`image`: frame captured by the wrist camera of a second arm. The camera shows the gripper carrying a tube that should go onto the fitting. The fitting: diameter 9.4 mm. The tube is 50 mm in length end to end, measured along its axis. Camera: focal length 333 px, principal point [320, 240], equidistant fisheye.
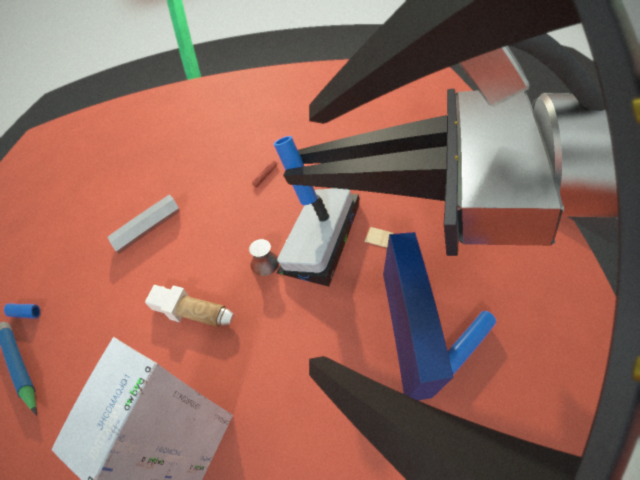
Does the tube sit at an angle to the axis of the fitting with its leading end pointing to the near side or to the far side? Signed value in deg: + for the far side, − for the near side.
-6
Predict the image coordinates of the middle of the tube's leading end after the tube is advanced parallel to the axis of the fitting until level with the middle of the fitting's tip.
[309, 201]
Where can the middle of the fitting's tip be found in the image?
[314, 197]
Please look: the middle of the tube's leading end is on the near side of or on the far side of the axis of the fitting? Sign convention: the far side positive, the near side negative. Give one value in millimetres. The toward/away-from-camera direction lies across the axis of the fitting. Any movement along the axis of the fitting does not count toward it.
-2
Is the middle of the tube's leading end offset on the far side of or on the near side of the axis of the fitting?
near side
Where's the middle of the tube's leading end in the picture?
[308, 200]
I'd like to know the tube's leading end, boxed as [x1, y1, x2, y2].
[300, 194, 317, 205]
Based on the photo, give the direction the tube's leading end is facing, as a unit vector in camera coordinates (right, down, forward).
[0.34, 0.74, 0.58]
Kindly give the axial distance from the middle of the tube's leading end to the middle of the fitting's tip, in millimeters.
2
